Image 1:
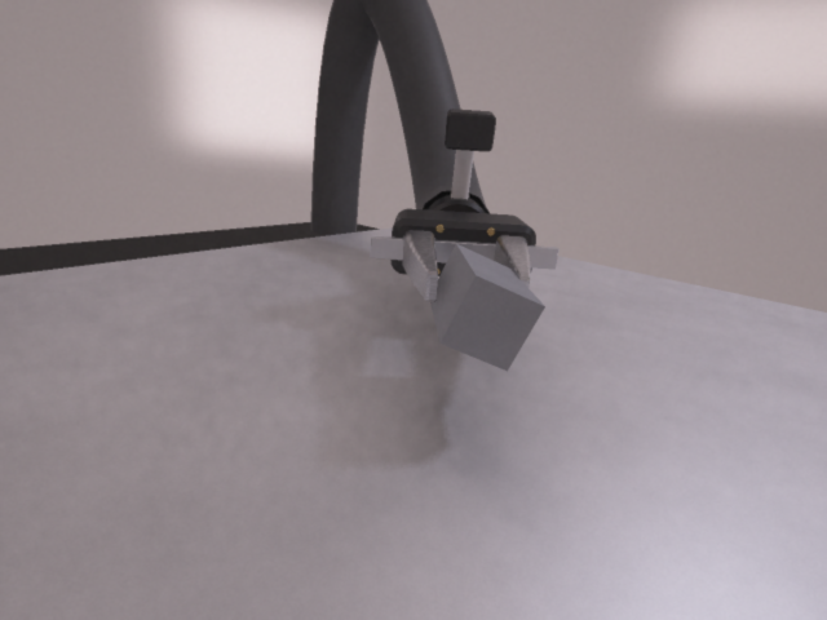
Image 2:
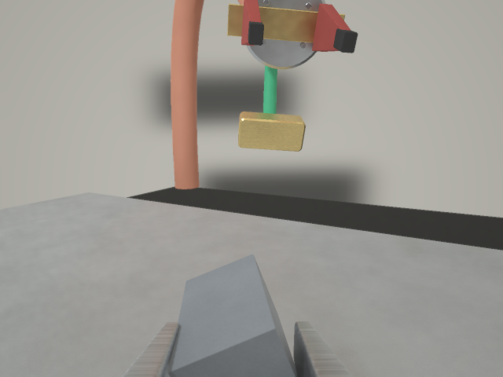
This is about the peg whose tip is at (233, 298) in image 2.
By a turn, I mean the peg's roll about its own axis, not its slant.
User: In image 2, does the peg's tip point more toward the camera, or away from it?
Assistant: Away
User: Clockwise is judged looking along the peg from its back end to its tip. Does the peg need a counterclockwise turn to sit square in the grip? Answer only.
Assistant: No
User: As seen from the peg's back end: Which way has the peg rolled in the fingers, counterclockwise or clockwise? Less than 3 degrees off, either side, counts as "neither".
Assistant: Counterclockwise
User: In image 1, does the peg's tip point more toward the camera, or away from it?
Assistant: Toward
